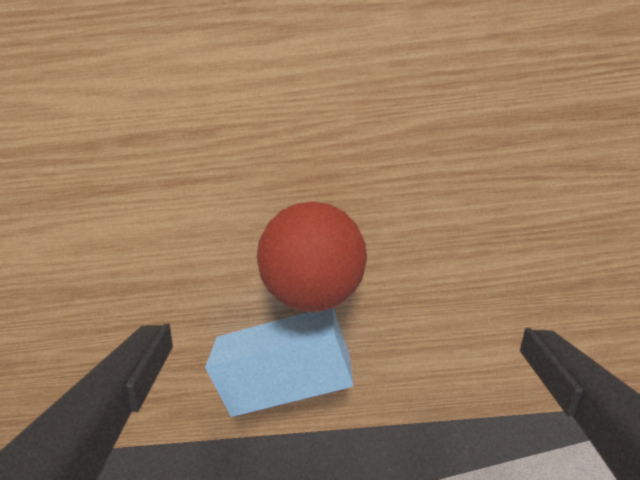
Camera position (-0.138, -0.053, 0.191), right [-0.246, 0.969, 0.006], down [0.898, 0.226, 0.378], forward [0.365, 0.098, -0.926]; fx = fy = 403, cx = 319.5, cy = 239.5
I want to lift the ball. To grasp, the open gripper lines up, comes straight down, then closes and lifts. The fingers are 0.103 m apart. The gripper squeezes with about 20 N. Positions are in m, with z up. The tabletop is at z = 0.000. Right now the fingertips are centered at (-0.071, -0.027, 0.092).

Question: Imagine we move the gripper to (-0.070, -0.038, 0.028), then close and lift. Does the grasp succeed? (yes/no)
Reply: yes

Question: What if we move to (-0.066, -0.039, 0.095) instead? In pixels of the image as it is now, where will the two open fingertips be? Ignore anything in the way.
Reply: (125, 344) and (479, 348)

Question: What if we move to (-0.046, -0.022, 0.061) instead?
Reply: (203, 341) and (468, 344)

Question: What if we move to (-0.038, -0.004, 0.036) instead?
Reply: (255, 331) and (479, 334)
